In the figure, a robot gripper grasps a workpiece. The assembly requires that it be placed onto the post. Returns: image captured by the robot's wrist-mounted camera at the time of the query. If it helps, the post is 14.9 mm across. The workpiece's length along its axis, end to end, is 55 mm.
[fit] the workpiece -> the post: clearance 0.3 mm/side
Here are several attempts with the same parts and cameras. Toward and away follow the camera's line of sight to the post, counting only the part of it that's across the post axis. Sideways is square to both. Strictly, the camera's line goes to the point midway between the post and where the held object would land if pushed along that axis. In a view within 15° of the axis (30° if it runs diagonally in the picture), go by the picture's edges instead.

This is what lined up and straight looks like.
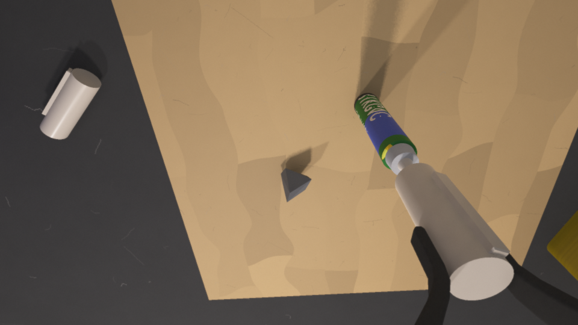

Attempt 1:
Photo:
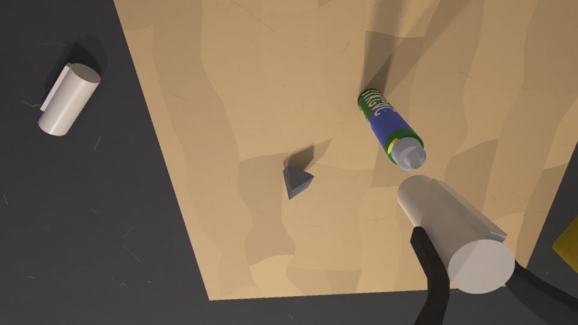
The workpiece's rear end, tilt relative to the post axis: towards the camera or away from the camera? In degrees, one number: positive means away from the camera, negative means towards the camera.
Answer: -11

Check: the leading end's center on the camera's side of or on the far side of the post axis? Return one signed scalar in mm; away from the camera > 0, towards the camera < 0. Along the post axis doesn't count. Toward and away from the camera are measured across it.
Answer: 8.9
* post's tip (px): (416, 164)
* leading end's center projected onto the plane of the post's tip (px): (412, 184)
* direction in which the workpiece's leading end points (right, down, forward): [0.06, -0.30, 0.95]

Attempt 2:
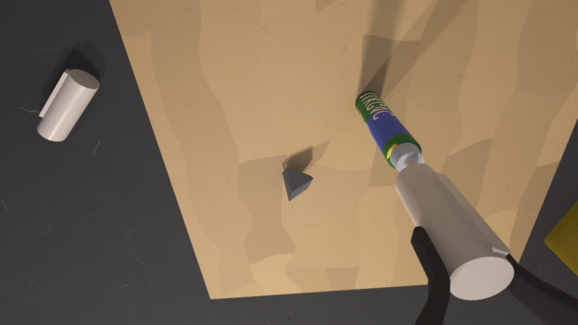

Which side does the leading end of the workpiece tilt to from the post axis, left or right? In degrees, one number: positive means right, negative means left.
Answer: 0

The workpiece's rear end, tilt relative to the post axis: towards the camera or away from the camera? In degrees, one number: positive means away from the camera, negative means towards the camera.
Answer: -2
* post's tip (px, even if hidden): (414, 170)
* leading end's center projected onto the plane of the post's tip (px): (408, 170)
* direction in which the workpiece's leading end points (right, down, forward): [0.01, -0.48, 0.88]

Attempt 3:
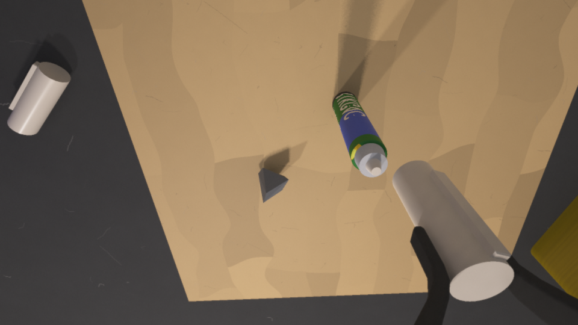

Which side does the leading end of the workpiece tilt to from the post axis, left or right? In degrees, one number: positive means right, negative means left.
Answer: 0

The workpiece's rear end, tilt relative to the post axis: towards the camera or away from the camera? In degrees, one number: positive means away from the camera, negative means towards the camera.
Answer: 4

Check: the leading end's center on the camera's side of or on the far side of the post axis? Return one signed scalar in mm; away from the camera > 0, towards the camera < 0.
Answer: 9.2
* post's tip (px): (376, 171)
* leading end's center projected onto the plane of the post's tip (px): (410, 173)
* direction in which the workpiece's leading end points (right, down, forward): [-0.03, -0.53, 0.85]

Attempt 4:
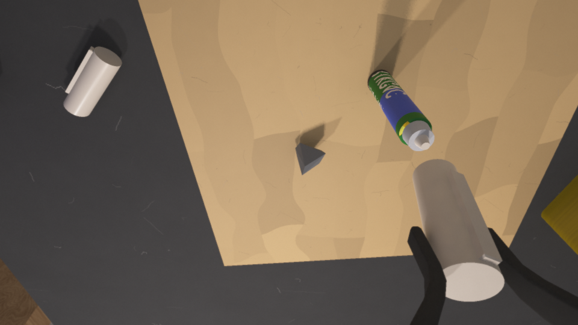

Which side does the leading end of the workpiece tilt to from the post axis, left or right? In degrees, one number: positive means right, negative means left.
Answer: 9

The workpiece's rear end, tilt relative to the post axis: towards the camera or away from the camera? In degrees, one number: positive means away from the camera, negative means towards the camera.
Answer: -8

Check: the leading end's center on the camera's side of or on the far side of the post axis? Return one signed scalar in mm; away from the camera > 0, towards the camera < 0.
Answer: -4.6
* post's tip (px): (425, 146)
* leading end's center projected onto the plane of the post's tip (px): (414, 144)
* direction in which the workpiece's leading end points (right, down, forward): [0.20, -0.55, 0.81]

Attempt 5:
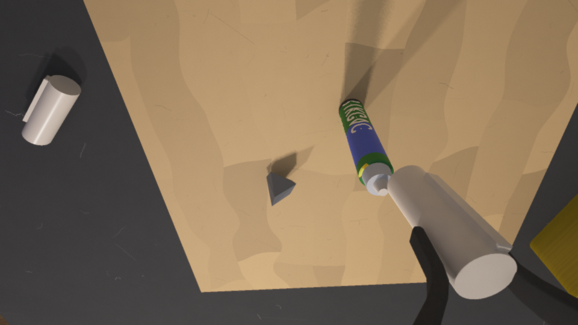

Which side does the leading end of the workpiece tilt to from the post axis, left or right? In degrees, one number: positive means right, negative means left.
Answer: -8

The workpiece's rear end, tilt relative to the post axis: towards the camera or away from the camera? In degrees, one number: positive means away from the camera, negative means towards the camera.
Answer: -3

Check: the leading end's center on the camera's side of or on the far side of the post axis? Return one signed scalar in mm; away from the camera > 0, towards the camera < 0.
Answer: -3.4
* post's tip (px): (383, 192)
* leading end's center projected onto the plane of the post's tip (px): (404, 178)
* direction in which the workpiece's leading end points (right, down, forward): [-0.08, -0.45, 0.89]

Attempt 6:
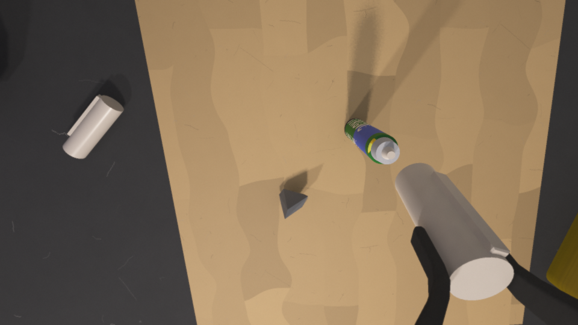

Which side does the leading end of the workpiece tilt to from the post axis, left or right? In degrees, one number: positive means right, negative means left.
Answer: 0

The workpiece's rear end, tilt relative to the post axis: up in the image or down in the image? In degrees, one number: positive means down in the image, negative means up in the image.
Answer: 14

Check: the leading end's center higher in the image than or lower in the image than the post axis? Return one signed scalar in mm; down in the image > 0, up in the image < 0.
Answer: 4.2
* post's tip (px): (391, 155)
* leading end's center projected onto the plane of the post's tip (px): (393, 162)
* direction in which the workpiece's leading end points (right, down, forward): [0.01, -0.49, 0.87]

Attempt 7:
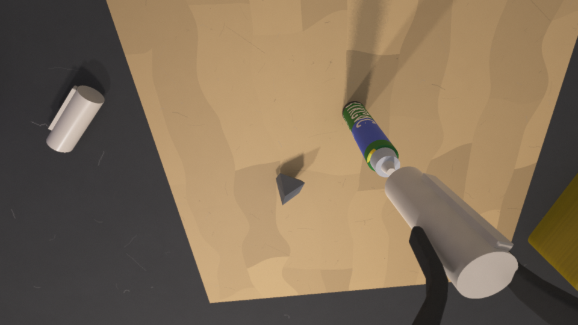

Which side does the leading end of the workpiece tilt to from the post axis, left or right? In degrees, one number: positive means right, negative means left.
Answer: -6

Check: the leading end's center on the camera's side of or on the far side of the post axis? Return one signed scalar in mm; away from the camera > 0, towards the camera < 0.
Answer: -7.0
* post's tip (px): (391, 172)
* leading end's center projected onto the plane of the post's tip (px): (388, 160)
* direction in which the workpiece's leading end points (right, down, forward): [-0.11, -0.43, 0.90]
